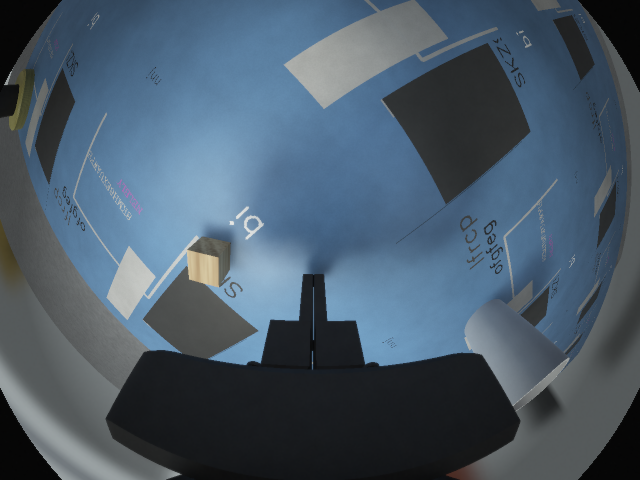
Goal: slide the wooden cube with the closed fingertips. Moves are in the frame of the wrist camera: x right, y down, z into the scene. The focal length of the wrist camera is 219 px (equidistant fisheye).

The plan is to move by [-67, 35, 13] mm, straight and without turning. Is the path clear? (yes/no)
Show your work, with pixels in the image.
Path of the gripper's tip: [313, 280] to [223, 320]
Height above the table: 8 mm to 8 mm
Nothing is in the way.
Answer: yes
